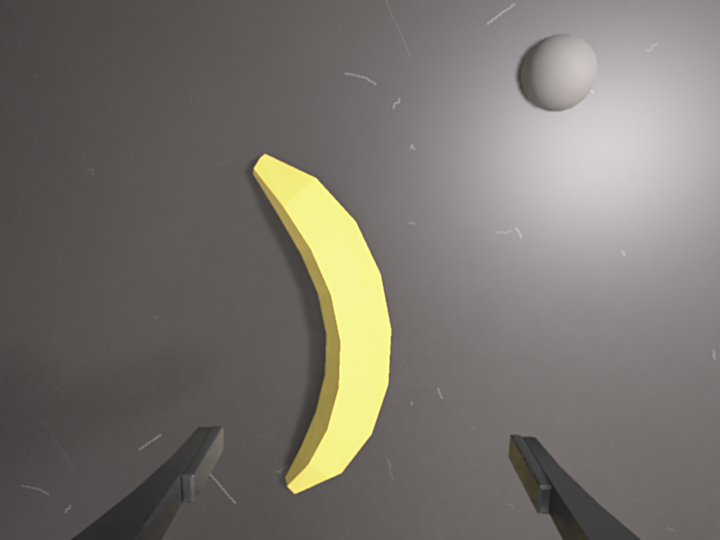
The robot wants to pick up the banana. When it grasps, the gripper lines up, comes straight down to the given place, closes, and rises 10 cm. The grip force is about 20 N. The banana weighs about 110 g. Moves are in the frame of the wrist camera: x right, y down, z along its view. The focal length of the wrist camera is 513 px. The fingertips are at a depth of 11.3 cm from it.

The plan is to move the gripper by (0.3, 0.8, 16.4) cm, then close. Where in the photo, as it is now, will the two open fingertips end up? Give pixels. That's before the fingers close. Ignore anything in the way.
(309, 353) and (425, 356)

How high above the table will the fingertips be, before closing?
1.0 cm

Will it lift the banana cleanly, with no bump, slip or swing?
Yes

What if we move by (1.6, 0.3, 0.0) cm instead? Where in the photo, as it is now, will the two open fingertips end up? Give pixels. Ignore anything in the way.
(296, 452) and (581, 460)
